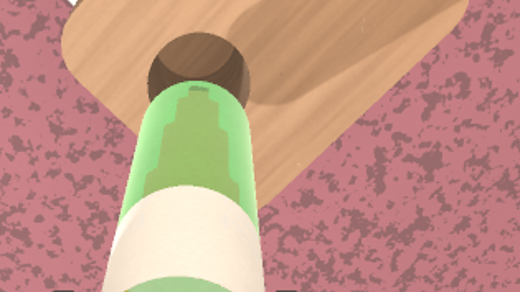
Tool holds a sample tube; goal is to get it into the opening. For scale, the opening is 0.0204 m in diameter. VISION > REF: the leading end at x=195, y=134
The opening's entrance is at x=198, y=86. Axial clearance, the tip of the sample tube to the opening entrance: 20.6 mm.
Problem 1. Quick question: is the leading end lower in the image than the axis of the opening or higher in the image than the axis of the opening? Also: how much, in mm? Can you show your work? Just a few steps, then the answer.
Leading end at x=195, y=134, opening at x=198, y=86
Gap along the axis ≈ 20.6 mm
Pushed straight in, it lands at x=193, y=103
Its miss has a component of 17.4 px down in the image
Scale that way ≈ 5.08 px/mm
Offset = 17.4 / 5.08 = 3.4 mm
=> 3.4 mm lower
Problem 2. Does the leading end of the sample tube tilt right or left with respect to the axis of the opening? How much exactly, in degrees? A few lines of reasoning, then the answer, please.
Leading end at x=195, y=134
50 mm back along its center line: x=187, y=246
If it were straight, that would be at x=202, y=245
The difference has a component of 14.8 px left
At about 7.35 px/mm, that's 14.8 / 7.35 = 2.0 mm
Its tail end leans asin(2.0 / 50) = 2° that way, so its leading end points right
=> 2° right
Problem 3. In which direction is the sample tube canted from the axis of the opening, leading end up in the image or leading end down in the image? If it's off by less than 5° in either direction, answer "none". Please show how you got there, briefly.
Leading end at x=195, y=134
50 mm back along its center line: x=187, y=246
If it were straight, that would be at x=202, y=245
The difference has a component of 1.3 px down in the image
At about 6.8 px/mm, that's 1.3 / 6.8 = 0.2 mm
Its tail end leans asin(0.2 / 50) = 0° that way
=> none
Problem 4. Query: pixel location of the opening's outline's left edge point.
x=147, y=86
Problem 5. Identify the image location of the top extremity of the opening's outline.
x=199, y=32
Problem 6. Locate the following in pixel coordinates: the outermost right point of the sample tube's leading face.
x=244, y=135
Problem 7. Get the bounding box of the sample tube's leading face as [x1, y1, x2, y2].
[146, 85, 244, 181]
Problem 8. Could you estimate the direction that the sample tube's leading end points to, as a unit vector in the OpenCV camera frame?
[0.04, -0.53, 0.85]
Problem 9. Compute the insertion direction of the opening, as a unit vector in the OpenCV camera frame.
[0.00, -0.52, 0.85]
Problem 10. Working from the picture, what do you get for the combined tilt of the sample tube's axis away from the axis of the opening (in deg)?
2
